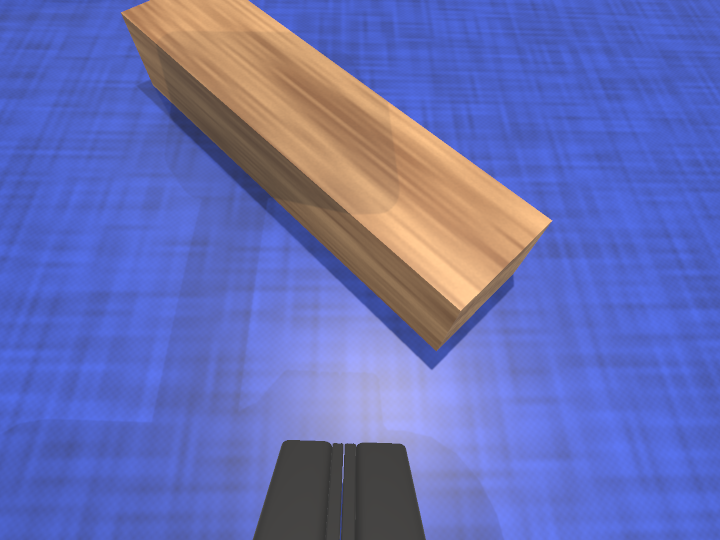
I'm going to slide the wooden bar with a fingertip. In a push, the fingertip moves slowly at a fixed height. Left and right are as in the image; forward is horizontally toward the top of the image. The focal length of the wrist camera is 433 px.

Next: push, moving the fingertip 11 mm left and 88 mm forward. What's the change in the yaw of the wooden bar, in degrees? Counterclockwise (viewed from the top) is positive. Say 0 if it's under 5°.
20

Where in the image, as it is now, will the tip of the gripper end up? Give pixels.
[312, 138]

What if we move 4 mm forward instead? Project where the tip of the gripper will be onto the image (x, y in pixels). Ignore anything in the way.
[343, 446]
